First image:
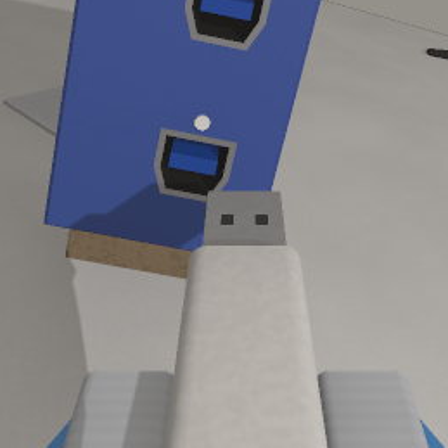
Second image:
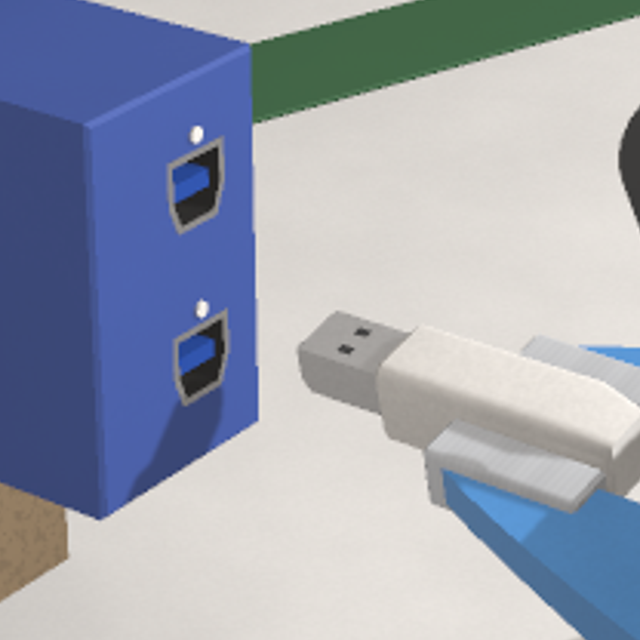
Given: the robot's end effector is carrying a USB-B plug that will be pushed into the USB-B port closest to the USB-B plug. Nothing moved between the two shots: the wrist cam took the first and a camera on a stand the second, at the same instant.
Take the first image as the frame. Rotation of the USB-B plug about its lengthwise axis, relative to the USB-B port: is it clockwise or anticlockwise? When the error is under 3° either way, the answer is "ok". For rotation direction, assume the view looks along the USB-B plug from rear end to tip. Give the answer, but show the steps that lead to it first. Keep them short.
Across its tip, its midline runs from (208, 218) to (279, 218)
Matched to the USB-B port, that would run from (209, 212) to (278, 225)
So it's rolled about 12° anticlockwise
=> Anticlockwise
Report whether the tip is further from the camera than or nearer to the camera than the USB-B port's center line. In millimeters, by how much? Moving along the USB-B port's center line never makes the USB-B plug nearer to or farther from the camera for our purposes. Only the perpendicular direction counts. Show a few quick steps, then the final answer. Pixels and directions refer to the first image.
The first image: tip at (244, 218), USB-B port at (192, 167)
The second image: tip at (319, 353), USB-B port at (201, 359)
Let g be the gap along the axis, d the offset away from the first image's camera, and s the offset to the right in the first image
s ≈ 6.8 mm
In the first image it looks 4.8 mm out along the axis: 0.49 g + 0.87 d - 0.08 s = 4.8
In the second image it looks 12.8 mm out along the axis: 0.82 g + 0.37 d + 0.43 s = 12.8
Solving: g = 12.4 mm, d = -0.9 mm
=> 0.9 mm nearer
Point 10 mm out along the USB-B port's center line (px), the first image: (185, 209)
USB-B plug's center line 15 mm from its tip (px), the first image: (244, 315)
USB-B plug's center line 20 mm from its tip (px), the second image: (460, 399)
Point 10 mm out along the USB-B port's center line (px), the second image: (269, 382)
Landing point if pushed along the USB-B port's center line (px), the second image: (236, 326)
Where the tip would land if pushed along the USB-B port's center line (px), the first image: (244, 165)
